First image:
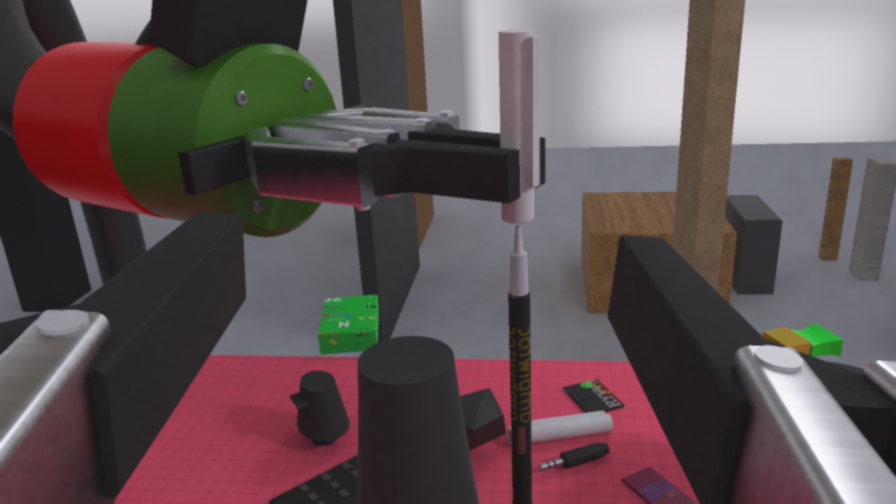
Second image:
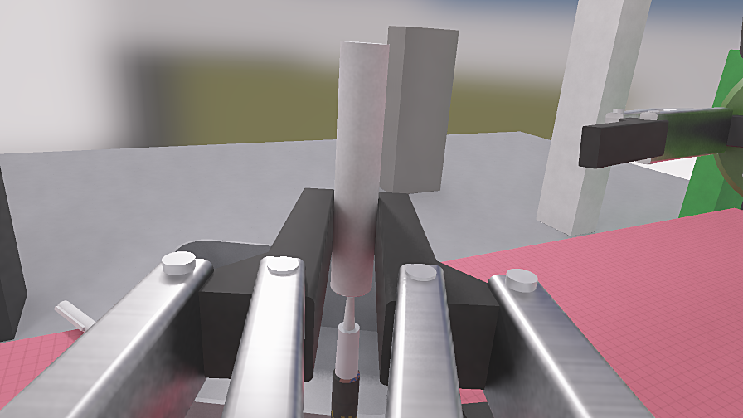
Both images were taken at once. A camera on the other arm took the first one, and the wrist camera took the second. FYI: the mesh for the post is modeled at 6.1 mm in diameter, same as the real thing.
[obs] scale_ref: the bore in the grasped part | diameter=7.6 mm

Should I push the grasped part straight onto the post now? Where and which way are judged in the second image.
Yes. It's lined up and straight, so slide it straight on.
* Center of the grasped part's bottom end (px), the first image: (517, 218)
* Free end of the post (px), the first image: (518, 226)
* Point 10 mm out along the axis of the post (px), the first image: (517, 196)
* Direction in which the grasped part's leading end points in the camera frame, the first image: [0.04, 0.93, 0.37]
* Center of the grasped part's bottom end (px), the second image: (351, 287)
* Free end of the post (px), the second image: (350, 295)
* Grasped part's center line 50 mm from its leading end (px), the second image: (363, 79)
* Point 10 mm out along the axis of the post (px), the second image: (352, 259)
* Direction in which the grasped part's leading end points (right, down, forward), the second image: [-0.06, 0.94, 0.34]
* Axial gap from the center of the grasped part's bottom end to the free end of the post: 2.5 mm
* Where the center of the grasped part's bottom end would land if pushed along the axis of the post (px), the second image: (350, 295)
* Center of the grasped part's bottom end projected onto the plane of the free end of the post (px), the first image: (517, 226)
